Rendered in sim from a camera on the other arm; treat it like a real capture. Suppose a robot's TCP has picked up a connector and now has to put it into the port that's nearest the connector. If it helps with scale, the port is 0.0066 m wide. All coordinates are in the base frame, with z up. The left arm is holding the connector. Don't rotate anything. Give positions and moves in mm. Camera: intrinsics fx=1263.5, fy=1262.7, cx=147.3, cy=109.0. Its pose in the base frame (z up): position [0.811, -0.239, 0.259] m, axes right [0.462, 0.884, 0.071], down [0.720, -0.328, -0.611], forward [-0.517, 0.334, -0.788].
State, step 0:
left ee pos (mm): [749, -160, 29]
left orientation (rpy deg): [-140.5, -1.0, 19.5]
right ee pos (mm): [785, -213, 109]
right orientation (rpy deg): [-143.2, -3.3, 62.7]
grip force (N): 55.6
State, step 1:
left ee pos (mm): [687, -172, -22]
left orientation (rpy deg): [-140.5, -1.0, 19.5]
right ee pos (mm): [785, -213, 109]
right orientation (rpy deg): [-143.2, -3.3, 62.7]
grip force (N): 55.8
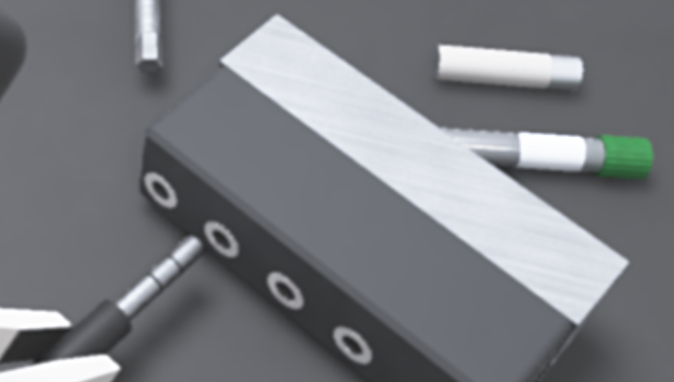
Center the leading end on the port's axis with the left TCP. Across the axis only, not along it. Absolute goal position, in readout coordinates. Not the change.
[690, -171, -24]

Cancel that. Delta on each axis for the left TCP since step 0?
[-62, -12, -51]

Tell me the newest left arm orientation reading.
[-140.5, -1.0, 19.5]
